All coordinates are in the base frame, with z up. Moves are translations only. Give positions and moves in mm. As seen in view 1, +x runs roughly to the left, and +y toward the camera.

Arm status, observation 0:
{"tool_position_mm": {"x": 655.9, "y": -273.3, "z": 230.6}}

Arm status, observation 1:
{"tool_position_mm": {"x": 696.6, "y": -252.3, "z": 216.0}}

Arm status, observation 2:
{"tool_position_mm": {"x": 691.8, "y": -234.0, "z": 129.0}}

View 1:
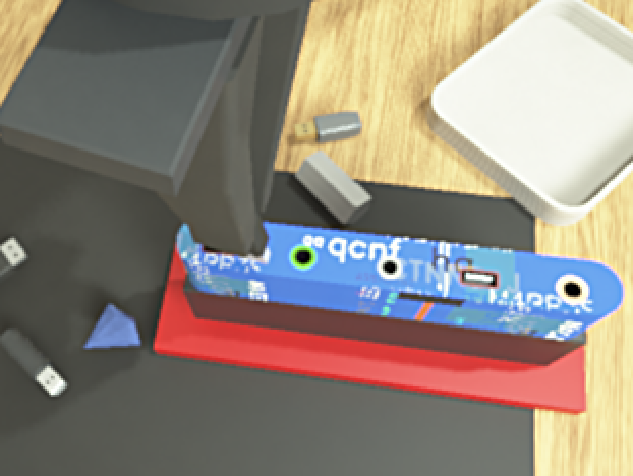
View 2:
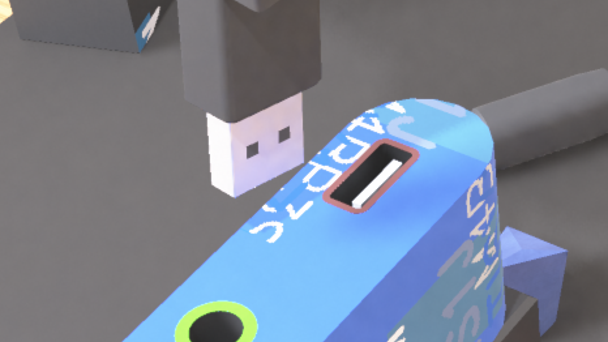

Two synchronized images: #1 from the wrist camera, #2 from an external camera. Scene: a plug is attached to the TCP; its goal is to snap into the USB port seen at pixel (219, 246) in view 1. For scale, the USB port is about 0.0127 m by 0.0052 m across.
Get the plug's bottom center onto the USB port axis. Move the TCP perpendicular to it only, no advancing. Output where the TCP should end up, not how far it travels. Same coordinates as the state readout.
{"x": 704.2, "y": -244.2, "z": 129.0}
